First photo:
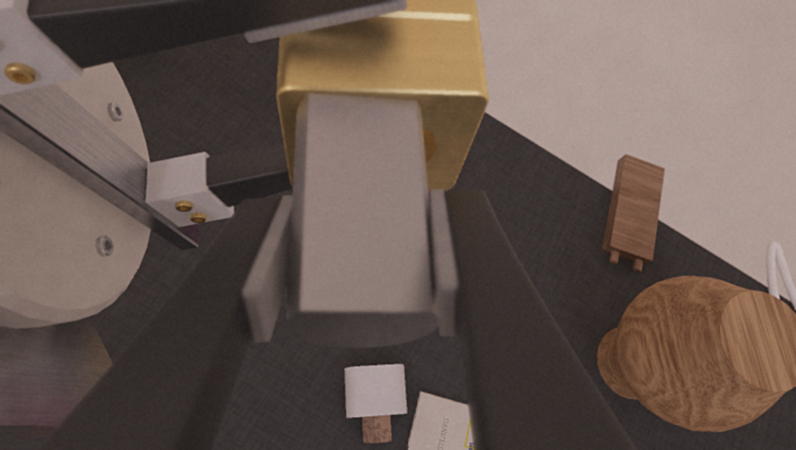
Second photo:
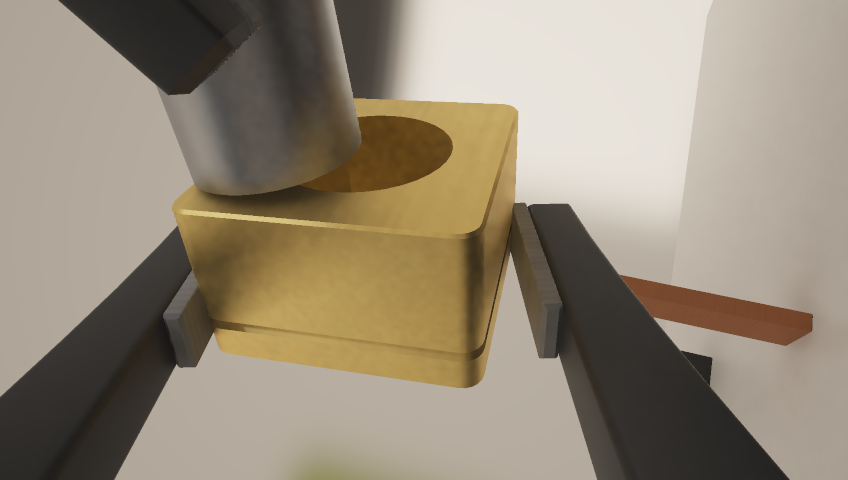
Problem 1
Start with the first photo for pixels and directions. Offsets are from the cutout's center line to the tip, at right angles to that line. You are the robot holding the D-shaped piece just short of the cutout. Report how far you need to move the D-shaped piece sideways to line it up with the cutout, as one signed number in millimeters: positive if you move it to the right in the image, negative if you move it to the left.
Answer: +3.5 mm
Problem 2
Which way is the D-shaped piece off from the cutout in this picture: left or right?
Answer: left
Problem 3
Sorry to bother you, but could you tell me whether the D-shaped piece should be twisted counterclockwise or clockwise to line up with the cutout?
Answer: Counterclockwise
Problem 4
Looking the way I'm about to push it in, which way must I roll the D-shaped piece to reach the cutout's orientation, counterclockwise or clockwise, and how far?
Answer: Counterclockwise, 3.2°.
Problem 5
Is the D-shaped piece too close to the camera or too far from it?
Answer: Too close
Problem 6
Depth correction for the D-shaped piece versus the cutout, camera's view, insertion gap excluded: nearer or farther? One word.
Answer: farther
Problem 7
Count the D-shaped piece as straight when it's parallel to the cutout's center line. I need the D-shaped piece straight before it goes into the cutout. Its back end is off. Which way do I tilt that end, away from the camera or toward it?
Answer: Away from the camera.
